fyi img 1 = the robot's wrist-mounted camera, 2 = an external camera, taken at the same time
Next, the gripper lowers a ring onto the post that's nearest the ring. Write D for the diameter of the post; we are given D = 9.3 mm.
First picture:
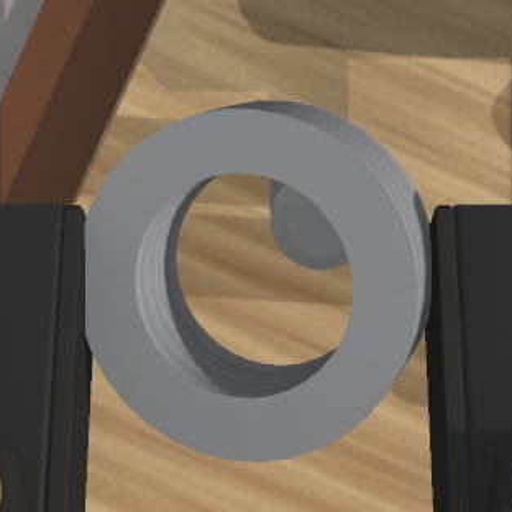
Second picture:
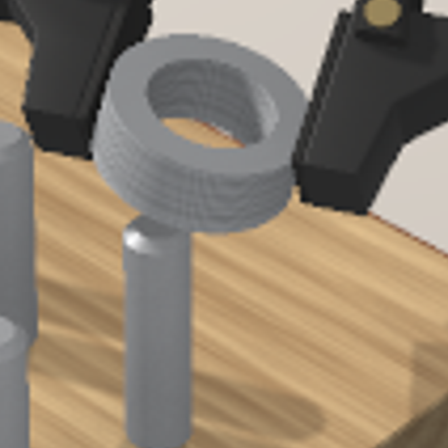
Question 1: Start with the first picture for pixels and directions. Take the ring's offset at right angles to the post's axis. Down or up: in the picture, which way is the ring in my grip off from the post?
down
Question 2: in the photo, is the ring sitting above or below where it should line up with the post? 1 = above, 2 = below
2
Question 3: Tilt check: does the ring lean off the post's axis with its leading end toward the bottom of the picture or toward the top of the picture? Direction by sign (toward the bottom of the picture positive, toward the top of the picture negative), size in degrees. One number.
1
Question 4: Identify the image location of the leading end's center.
[274, 262]
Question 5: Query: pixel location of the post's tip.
[321, 222]
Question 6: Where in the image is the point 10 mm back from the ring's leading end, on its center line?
[243, 284]
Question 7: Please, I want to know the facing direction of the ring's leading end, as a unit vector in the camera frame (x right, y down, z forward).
[0.25, -0.02, 0.97]
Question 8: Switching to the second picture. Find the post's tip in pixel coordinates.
[158, 224]
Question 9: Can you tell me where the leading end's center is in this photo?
[192, 162]
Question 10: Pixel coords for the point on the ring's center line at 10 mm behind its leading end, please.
[210, 106]
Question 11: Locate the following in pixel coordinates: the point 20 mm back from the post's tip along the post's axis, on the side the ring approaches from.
[157, 100]
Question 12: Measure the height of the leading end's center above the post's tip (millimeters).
9.9 mm
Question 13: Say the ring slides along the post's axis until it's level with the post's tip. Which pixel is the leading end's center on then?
[192, 223]
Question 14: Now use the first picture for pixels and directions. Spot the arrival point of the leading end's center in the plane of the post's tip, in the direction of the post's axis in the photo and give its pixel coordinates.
[274, 241]
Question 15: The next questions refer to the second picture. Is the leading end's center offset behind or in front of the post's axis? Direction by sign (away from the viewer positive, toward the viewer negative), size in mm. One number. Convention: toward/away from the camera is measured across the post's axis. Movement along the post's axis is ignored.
0.2
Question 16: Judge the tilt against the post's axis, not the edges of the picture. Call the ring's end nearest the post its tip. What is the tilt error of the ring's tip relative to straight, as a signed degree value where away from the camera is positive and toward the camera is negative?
+6°
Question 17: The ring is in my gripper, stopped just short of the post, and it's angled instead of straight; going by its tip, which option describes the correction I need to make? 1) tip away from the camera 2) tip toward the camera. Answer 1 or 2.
2
